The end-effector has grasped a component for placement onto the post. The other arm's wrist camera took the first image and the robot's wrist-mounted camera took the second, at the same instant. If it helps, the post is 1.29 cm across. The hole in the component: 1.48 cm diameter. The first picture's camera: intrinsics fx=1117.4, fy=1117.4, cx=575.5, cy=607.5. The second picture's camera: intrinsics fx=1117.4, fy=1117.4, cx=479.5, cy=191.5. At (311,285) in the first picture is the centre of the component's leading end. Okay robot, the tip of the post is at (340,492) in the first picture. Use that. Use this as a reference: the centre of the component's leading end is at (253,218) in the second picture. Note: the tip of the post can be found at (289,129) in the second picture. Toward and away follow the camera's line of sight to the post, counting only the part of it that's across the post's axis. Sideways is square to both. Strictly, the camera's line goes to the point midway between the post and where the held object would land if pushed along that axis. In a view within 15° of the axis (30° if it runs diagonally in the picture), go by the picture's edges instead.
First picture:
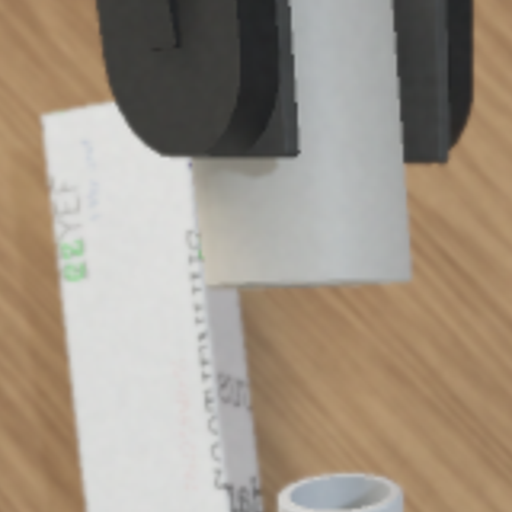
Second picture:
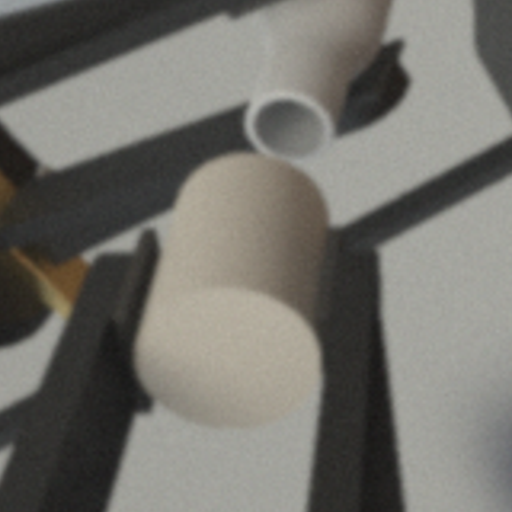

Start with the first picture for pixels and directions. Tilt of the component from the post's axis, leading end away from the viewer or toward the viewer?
Toward
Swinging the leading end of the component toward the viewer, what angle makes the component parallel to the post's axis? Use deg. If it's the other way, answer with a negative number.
-10.8
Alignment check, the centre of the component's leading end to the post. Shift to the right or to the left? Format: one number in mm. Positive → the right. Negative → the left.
1.1
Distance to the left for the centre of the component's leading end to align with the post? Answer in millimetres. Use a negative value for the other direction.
-1.1
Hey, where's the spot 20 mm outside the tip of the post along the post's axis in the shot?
(323,300)
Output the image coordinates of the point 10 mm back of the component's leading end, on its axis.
(300,176)
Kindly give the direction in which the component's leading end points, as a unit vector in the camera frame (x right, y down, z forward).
[0.04, 0.96, 0.26]
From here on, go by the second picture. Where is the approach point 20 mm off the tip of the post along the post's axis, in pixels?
(260,217)
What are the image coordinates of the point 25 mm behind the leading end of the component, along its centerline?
(232,339)
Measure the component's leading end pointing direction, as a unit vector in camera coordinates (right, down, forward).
[-0.08, -0.52, 0.85]
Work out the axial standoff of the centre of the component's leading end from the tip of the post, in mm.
21.4 mm
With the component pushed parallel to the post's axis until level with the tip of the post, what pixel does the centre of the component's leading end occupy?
(285,123)
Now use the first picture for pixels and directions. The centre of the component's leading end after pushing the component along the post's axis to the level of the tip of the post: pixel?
(329,492)
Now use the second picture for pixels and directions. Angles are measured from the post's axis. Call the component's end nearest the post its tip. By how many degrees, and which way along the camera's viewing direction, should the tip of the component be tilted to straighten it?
9.8° toward the camera
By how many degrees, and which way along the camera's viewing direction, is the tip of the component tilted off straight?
9.8° away from the camera
